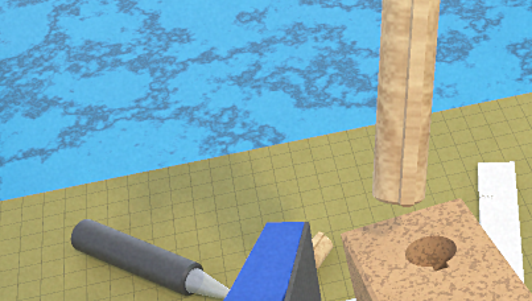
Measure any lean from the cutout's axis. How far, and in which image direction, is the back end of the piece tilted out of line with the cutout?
13° to the right
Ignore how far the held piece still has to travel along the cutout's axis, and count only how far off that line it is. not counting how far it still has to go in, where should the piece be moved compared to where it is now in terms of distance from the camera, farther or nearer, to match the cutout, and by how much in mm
farther, 1.0 mm
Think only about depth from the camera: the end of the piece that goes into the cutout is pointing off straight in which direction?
Toward the camera
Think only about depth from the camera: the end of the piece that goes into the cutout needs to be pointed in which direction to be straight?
Away from the camera
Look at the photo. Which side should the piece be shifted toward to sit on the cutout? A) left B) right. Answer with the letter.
B
